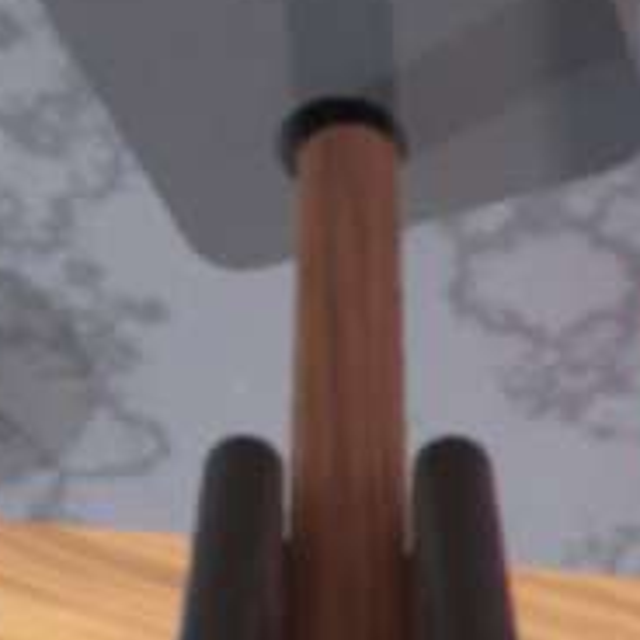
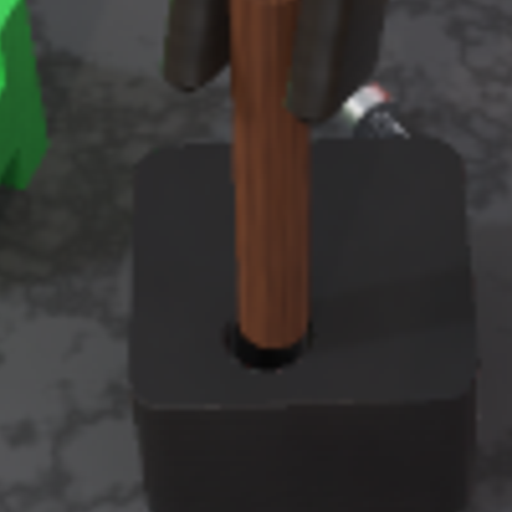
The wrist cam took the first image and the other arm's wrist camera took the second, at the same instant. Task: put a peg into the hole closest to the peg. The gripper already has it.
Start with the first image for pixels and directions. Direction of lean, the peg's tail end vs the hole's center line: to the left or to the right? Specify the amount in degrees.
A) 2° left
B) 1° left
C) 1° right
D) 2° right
D
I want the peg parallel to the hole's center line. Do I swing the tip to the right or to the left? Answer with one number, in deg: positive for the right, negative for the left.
2
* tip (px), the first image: [349, 164]
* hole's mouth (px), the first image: [341, 146]
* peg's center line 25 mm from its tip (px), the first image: [348, 346]
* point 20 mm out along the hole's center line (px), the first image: [333, 285]
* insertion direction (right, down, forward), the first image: [0.02, -0.71, 0.70]
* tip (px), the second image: [273, 320]
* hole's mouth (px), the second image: [268, 335]
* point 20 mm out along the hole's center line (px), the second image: [262, 241]
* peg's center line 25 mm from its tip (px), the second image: [272, 201]
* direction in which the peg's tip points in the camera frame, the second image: [-0.04, 0.52, 0.85]
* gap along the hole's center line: 3.2 mm
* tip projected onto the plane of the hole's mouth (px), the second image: [274, 335]
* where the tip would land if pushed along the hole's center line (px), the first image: [350, 144]
